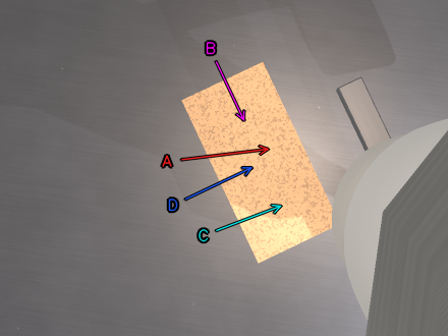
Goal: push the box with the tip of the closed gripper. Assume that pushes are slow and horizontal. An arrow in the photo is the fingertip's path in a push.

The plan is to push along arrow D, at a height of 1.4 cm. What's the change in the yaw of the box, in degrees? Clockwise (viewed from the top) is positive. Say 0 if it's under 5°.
0

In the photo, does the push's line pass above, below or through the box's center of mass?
Through it

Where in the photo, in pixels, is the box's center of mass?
[265, 162]

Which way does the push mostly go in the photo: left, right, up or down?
right

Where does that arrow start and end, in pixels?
From [185, 199] to [251, 167]
